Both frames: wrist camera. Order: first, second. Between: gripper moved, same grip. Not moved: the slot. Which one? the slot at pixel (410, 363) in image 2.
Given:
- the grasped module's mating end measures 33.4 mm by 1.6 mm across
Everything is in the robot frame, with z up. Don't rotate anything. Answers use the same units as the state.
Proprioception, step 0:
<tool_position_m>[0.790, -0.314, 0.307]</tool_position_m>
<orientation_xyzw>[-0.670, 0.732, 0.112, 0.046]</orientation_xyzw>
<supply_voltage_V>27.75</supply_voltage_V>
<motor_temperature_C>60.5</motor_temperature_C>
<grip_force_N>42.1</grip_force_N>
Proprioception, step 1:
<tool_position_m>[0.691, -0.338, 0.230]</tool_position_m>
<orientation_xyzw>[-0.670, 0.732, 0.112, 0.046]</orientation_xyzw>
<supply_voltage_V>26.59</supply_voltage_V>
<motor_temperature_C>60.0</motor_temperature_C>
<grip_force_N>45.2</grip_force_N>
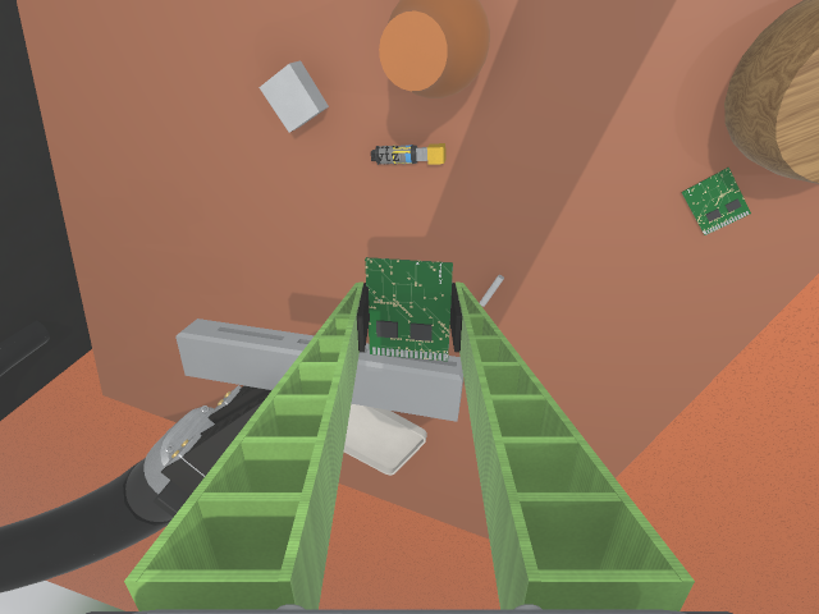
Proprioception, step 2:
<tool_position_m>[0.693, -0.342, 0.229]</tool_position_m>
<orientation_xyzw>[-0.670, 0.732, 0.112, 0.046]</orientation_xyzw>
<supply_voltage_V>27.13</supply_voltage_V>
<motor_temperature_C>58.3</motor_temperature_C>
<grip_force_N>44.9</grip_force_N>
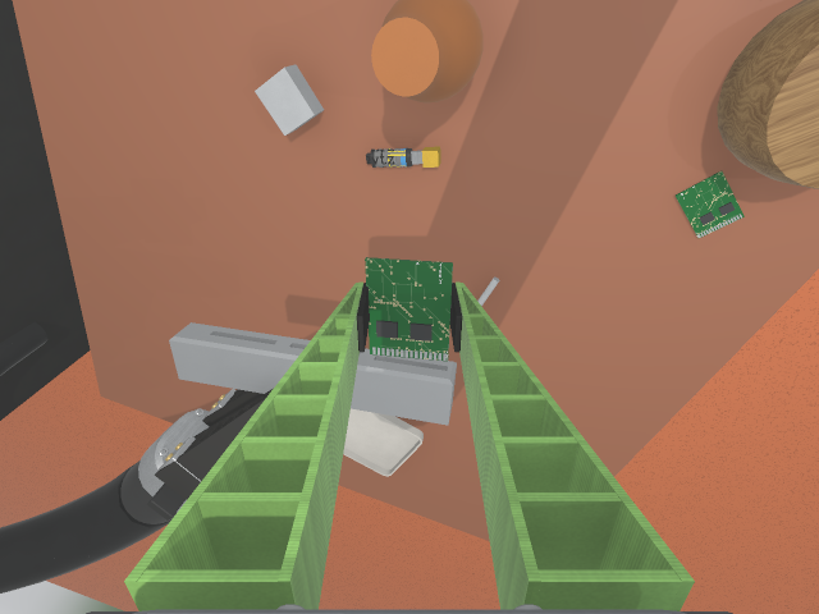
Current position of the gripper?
[0.693, -0.342, 0.229]
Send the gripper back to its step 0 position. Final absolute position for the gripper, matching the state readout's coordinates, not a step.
[0.790, -0.314, 0.307]
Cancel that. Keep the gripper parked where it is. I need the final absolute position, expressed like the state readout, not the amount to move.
[0.693, -0.342, 0.229]
